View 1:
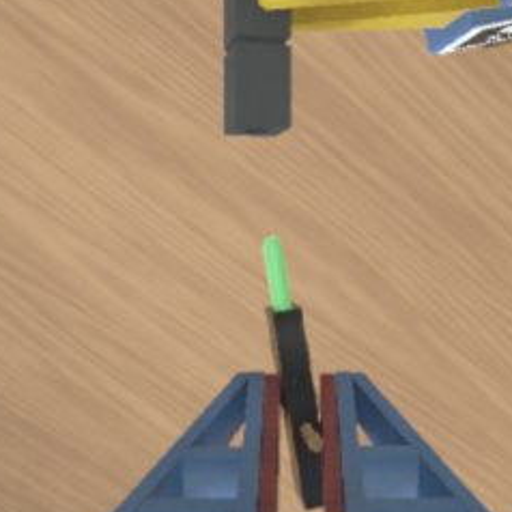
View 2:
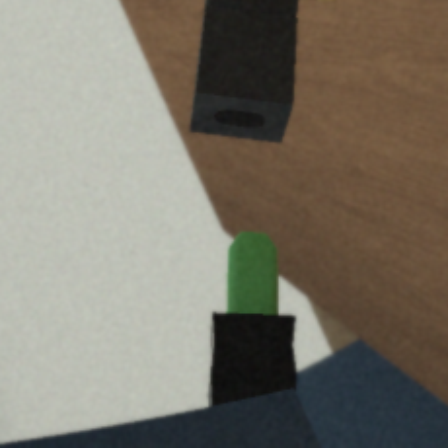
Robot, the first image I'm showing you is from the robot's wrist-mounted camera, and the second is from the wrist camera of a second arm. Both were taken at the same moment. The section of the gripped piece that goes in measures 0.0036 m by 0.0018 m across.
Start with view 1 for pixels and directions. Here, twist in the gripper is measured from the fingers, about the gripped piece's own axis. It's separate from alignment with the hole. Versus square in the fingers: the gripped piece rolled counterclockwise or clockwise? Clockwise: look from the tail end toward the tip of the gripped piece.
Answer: clockwise
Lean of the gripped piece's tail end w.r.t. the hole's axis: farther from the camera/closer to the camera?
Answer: farther
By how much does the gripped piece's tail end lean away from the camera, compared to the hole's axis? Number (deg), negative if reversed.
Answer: 4
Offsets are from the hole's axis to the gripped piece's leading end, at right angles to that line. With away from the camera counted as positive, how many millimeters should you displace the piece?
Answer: -1.9 mm
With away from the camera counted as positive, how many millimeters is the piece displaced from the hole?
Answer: 1.9 mm
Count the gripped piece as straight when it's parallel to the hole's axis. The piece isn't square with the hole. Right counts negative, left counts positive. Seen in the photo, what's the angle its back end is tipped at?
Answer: -9°
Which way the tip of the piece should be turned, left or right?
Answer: It should be turned to the right.
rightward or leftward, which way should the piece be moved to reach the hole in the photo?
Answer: leftward
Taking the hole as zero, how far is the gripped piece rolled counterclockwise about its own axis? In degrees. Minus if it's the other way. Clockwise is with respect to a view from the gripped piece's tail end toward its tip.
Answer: 4
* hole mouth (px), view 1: [256, 131]
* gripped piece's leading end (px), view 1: [270, 237]
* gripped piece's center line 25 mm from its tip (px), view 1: [308, 464]
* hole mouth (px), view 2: [240, 118]
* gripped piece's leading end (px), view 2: [253, 236]
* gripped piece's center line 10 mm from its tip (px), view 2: [252, 354]
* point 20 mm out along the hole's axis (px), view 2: [218, 353]
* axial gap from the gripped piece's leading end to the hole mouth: 11.3 mm
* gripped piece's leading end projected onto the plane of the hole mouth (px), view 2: [262, 108]
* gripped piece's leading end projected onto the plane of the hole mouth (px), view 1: [270, 133]
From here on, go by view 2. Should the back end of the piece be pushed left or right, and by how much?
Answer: Left, 3°
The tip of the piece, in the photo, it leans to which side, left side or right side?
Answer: left
